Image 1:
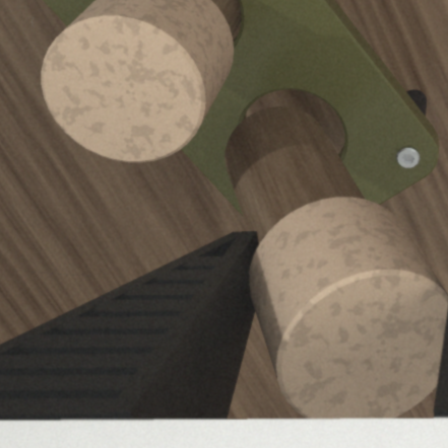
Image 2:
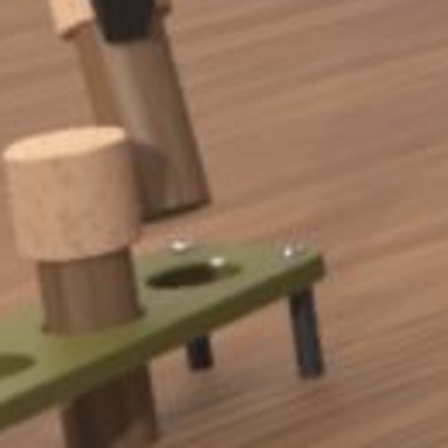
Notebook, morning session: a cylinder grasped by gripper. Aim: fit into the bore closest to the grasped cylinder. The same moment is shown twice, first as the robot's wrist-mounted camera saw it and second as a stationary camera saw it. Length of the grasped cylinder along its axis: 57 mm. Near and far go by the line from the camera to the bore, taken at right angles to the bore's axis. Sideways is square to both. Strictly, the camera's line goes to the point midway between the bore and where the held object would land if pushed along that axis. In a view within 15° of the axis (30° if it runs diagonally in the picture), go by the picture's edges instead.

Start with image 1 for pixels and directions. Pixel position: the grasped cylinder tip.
x=277, y=154
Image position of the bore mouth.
x=292, y=138
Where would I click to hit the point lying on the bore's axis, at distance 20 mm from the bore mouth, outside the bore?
x=272, y=194
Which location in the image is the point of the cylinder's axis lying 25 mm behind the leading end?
x=311, y=225
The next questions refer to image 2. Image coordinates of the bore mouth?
x=195, y=273
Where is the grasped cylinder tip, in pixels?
x=168, y=213
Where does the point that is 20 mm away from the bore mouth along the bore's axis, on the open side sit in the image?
x=179, y=170
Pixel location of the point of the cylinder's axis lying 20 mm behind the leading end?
x=140, y=111
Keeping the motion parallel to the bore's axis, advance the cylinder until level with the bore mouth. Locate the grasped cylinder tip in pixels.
x=178, y=278
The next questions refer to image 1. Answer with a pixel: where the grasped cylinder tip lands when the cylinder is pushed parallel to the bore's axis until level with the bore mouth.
x=289, y=121
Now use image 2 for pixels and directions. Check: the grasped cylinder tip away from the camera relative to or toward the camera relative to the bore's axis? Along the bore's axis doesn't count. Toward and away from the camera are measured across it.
Toward
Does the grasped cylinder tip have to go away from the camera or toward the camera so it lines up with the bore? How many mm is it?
Away, 1 mm
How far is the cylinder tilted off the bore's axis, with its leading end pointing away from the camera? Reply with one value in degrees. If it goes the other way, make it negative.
-19.9
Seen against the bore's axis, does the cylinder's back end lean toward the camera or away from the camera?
Away
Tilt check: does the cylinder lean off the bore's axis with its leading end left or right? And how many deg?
Right, 6.2°
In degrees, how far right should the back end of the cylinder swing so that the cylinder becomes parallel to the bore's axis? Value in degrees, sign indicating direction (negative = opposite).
6.2
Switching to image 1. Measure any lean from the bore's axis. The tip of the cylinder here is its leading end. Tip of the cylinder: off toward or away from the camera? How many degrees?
Away, 9.4°
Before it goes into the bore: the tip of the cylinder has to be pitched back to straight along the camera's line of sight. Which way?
Toward the lens
